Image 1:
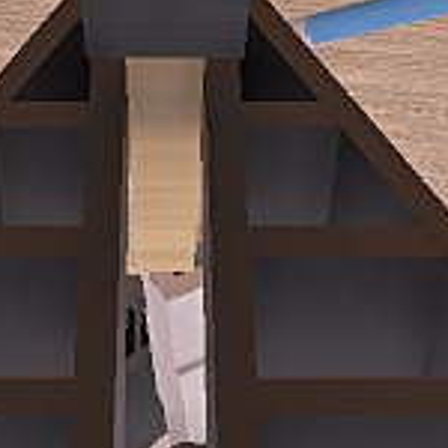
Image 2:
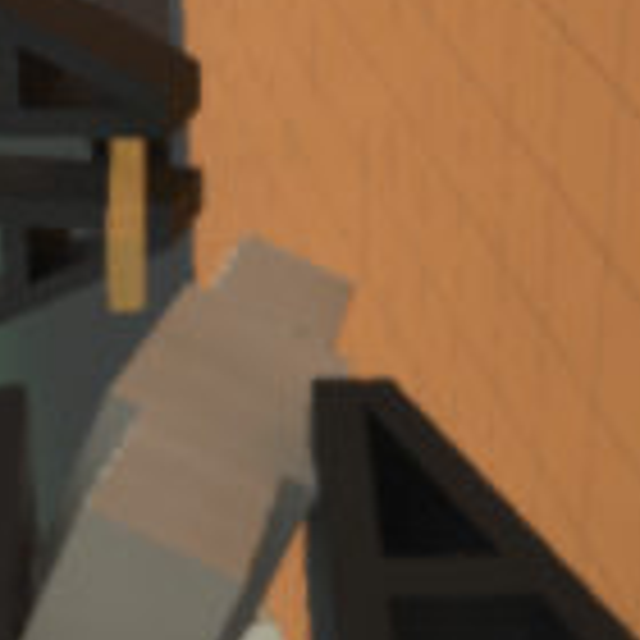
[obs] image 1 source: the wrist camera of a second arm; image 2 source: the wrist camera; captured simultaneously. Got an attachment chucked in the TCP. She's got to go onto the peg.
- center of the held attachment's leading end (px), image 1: (193, 256)
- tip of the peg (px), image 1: (165, 259)
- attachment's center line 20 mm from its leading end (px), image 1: (203, 335)
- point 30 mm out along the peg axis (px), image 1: (165, 351)
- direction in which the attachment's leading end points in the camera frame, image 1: [-0.08, -0.61, -0.79]
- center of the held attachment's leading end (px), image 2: (265, 331)
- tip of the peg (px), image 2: (125, 274)
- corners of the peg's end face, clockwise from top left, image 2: (106, 238), (141, 237), (142, 309), (109, 310)
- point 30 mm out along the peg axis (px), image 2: (120, 413)
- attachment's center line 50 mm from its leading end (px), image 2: (138, 597)
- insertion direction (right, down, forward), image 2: [0.01, -0.47, 0.88]
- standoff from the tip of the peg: 24.1 mm
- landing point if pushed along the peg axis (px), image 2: (251, 228)
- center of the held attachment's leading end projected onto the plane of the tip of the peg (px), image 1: (197, 171)
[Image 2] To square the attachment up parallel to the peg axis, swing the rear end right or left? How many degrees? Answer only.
right, 10 deg
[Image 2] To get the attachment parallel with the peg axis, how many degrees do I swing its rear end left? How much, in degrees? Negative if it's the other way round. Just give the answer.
-10
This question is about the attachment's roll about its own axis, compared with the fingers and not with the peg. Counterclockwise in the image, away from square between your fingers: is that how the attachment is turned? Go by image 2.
No
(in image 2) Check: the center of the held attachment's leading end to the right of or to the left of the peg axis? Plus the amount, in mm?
right, 10.3 mm
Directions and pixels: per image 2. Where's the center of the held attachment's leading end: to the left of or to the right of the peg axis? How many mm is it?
right, 10.3 mm
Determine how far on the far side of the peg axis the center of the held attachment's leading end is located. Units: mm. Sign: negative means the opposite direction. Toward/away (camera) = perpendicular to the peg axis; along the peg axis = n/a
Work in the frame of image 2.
-3.2
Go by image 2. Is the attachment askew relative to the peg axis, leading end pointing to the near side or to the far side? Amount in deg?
far side, 5 deg
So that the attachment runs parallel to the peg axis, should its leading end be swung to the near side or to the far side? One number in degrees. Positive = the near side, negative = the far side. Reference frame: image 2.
5
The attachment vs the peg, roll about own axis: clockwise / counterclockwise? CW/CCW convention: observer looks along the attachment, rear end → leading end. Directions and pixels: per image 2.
clockwise
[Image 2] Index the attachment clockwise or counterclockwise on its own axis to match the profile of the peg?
counterclockwise
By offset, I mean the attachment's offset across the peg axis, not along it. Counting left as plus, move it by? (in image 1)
3.2 mm
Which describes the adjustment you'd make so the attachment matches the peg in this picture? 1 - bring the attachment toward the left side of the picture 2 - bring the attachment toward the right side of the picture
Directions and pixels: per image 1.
1
